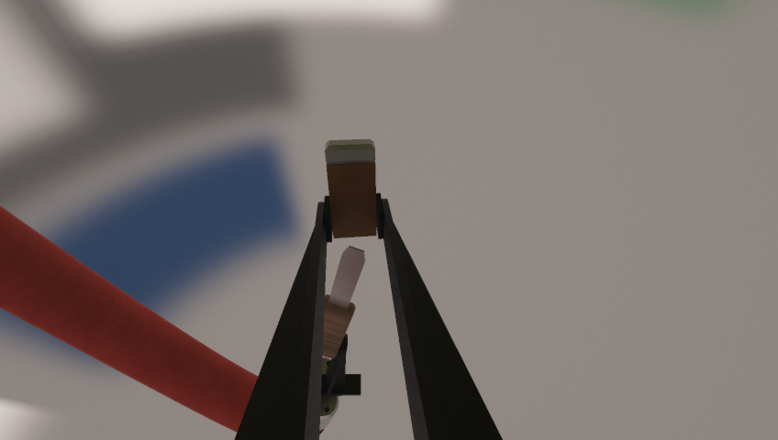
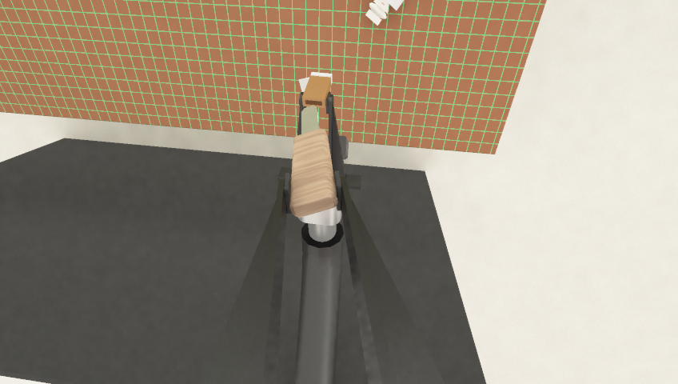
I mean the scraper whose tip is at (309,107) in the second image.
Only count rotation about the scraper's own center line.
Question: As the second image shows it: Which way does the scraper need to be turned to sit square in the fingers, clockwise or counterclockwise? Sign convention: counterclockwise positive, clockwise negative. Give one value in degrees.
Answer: -17.1
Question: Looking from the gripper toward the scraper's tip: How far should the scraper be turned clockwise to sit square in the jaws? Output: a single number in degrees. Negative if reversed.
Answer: 17.1
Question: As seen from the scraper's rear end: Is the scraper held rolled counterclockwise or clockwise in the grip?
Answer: Counterclockwise
